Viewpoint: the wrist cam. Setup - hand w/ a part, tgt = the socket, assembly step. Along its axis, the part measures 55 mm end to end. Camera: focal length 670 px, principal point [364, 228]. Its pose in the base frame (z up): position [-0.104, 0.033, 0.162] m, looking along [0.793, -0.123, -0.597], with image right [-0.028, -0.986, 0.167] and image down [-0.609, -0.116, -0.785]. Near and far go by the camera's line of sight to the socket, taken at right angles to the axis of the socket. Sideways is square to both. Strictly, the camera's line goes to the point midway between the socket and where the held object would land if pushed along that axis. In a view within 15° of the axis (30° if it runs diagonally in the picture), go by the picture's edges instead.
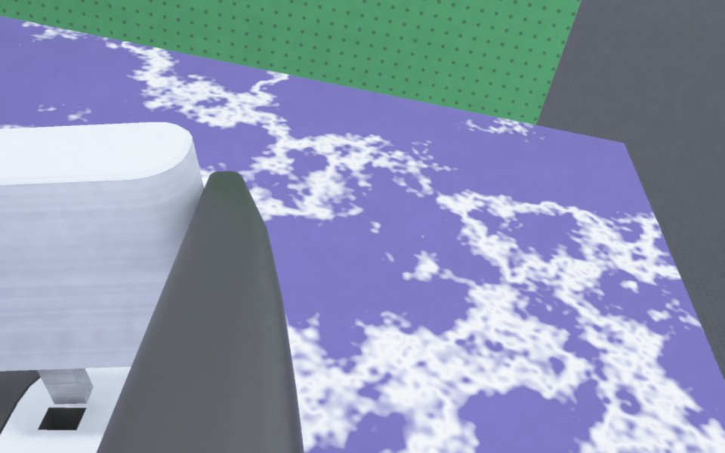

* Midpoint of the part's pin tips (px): [130, 395]
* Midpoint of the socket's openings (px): [118, 419]
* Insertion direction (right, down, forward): [0.02, 0.80, 0.60]
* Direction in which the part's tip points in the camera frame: [0.05, 0.80, 0.60]
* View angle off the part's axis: 44°
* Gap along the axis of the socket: 2.9 mm
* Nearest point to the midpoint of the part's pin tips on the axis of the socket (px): [114, 409]

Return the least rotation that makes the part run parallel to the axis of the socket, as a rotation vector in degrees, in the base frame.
[1, 0, 0]

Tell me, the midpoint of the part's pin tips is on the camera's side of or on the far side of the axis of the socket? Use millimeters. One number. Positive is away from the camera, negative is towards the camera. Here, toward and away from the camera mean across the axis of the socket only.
1.8

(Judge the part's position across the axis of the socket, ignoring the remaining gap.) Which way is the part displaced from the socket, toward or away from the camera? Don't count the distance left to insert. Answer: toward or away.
away

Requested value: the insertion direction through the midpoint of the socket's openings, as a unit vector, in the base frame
[-0.01, -0.19, -0.98]

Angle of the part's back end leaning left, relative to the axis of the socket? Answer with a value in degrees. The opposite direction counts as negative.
1

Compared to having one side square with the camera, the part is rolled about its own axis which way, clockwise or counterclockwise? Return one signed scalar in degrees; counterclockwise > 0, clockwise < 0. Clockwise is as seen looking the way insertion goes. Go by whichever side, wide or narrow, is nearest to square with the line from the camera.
-31

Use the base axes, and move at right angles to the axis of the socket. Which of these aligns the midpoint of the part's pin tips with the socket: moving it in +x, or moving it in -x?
-x

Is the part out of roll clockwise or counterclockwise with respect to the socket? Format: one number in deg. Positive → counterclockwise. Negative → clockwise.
2

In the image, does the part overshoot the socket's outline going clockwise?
No.
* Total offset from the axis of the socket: 4.0 mm
